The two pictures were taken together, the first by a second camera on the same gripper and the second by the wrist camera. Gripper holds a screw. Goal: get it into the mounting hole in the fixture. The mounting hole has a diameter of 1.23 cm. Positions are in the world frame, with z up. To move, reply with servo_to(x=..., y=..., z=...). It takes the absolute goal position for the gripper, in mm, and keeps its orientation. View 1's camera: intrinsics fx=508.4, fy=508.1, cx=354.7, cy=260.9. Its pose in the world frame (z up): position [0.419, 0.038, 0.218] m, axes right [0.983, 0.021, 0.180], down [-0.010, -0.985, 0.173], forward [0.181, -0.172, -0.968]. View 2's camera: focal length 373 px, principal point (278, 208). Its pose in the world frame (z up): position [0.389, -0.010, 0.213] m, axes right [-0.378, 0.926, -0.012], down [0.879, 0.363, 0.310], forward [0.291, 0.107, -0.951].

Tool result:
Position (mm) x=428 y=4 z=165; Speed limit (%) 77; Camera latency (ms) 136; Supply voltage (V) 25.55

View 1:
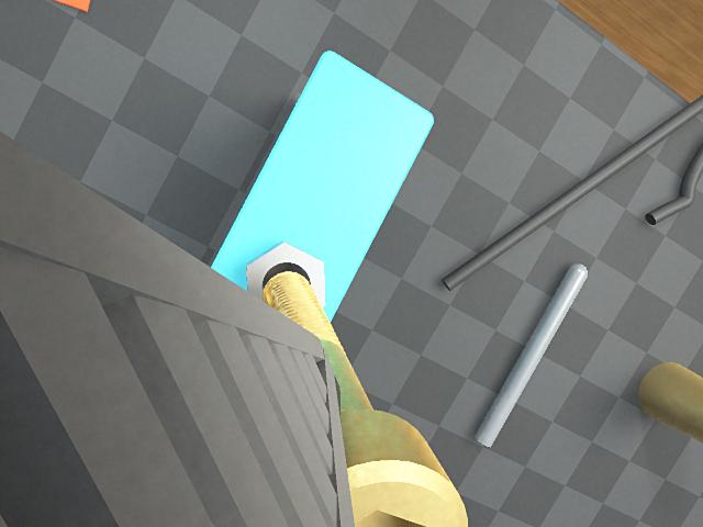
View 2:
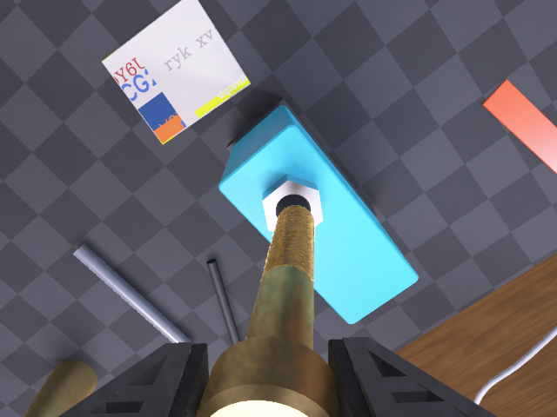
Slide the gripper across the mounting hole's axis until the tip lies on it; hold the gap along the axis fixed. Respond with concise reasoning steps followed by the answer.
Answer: Now at x=428 y=4 z=165
Move by x=1 y=0 z=0
x: 428 + 1 = 429
y: 4 + 0 = 4
z: 165 + 0 = 165
Final answer: servo_to(x=429, y=4, z=165)
